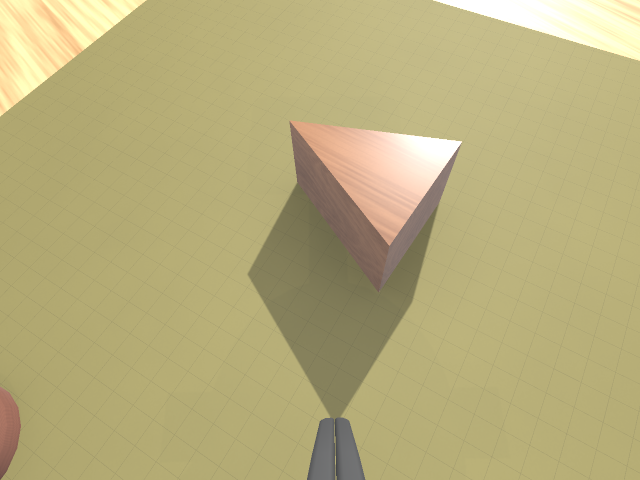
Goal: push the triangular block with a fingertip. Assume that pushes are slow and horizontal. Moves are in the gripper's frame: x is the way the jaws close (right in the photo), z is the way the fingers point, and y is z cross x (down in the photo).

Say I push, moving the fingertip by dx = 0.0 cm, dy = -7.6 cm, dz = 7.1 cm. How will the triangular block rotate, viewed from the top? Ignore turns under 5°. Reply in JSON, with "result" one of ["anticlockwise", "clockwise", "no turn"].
{"result": "clockwise"}

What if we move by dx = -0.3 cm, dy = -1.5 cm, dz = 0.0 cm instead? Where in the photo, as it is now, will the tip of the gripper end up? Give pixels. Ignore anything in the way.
[324, 382]

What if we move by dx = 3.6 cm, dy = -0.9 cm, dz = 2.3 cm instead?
[431, 358]

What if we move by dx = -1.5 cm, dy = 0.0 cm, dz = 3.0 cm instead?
[294, 373]
